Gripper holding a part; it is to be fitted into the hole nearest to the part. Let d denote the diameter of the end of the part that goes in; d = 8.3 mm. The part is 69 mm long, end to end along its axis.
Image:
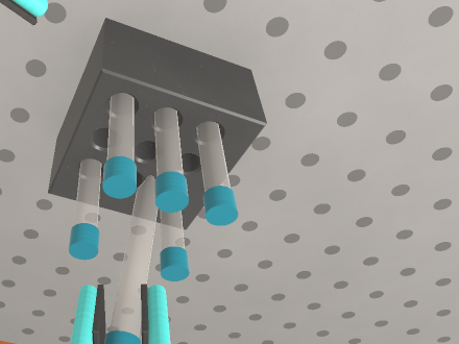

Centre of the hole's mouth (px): x=147, y=152
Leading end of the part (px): x=151, y=177
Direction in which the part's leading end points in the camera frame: [0.17, -0.70, 0.69]
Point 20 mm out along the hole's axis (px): x=148, y=191
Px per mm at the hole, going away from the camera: 1.9
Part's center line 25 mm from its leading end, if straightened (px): x=152, y=232
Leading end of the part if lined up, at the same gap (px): x=148, y=174
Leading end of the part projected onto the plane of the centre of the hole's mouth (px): x=150, y=155

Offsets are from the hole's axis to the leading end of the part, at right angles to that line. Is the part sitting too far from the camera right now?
Yes

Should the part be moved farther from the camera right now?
No

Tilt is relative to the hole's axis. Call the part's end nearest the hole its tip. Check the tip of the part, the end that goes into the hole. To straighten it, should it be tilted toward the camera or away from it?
Away from it

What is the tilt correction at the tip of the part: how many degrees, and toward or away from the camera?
2.0° away from the camera

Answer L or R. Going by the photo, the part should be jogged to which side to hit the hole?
L

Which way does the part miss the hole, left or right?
right

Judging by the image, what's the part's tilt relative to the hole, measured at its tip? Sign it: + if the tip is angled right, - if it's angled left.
8.7°
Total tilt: 8.9°
